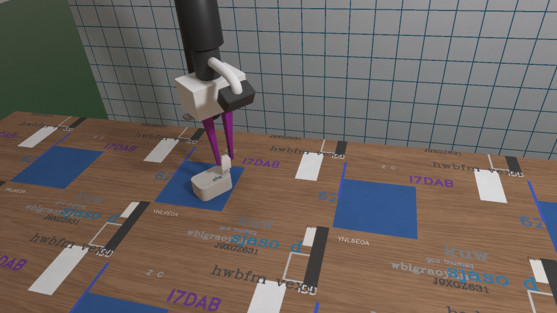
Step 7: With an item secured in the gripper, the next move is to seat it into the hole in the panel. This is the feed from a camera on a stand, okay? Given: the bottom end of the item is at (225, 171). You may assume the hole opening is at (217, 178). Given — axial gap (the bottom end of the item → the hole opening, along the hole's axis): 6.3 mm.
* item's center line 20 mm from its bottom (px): (225, 162)
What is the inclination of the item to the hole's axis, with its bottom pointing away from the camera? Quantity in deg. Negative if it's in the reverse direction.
-2.4
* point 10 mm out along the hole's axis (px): (216, 174)
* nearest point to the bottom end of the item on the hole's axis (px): (216, 175)
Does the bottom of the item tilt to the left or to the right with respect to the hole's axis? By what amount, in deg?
3.6° left
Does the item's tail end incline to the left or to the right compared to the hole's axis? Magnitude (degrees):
3.6° right
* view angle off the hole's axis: 52.7°
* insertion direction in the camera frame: [0.05, 0.82, 0.58]
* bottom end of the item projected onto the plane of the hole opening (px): (226, 174)
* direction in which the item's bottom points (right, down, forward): [0.00, 0.85, 0.53]
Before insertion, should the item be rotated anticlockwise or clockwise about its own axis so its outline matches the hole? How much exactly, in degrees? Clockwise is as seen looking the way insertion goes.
Can't tell exactly from this view: probably between 29.0° clockwise and 20.0° anticlockwise. I'd look again from closer, or from another side.
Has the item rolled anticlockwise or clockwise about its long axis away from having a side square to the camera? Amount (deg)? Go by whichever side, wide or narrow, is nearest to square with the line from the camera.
Can't tell exactly from this view: somewhere between 7.0° anticlockwise and 56.0° anticlockwise. A closer look or another angle would help.
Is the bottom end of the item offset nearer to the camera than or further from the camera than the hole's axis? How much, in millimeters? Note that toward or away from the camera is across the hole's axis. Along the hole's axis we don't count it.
Hard to tell from this view: somewhere between 2.0 mm further and 15.0 mm further. I'd look again from closer, or from another side.
